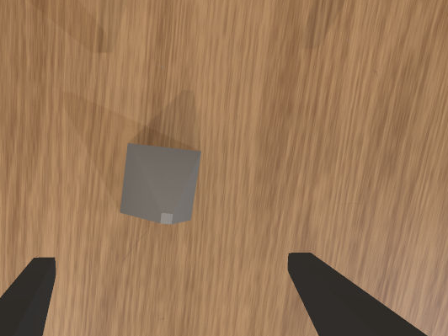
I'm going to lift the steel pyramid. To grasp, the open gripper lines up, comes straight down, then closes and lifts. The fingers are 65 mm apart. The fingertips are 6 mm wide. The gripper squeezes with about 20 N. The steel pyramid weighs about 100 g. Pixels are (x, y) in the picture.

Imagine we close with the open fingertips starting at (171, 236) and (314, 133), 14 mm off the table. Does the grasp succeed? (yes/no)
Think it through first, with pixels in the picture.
Way in: clear.
The fingers overlap it by 3 mm from their tips.
They only catch its edge, so the first finger pushes it aside.
Answer: no
